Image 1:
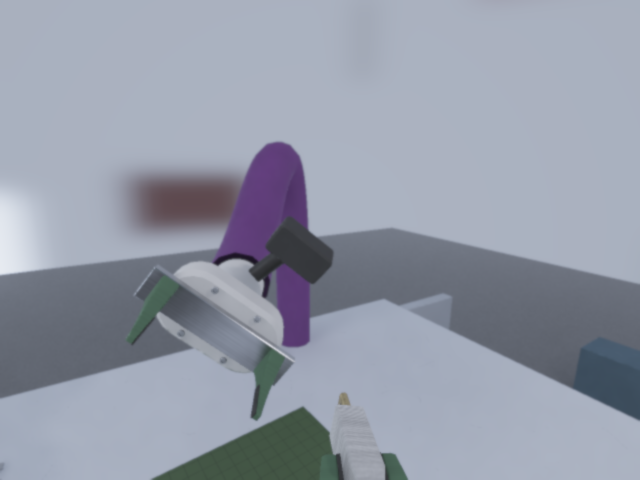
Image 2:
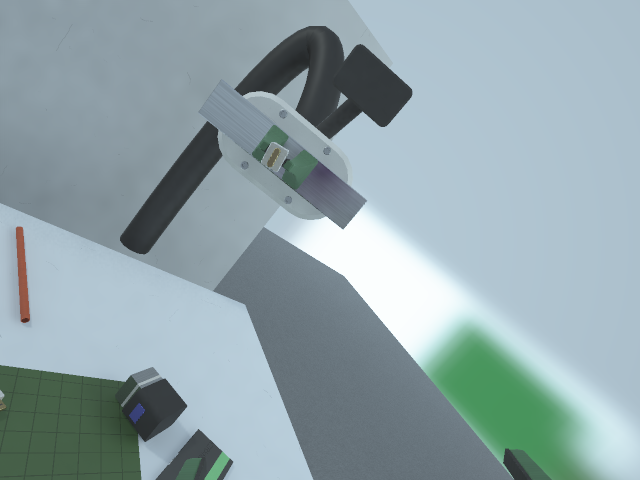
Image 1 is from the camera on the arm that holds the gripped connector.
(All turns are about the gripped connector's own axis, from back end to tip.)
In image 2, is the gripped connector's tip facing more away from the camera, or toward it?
toward
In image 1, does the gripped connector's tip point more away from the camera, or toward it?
away
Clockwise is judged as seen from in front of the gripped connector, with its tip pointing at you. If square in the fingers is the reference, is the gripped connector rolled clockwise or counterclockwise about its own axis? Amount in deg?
counterclockwise, 9°
